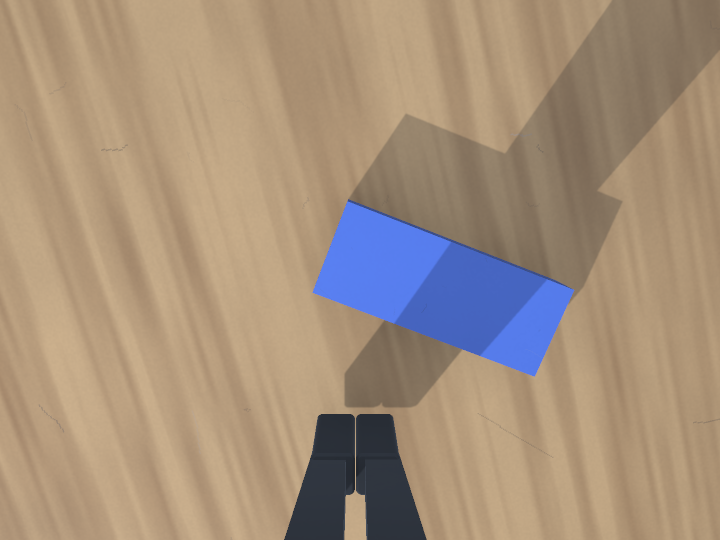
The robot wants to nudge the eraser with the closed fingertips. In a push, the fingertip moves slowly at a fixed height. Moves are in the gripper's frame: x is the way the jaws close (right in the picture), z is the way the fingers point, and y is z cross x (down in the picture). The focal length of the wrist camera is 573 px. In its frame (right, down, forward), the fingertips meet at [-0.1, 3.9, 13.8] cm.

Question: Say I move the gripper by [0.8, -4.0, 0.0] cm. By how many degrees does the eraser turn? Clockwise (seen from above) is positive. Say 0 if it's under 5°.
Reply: 31

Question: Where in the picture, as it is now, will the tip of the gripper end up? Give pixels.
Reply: [390, 266]

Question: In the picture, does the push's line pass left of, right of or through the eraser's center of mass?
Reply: Left of it
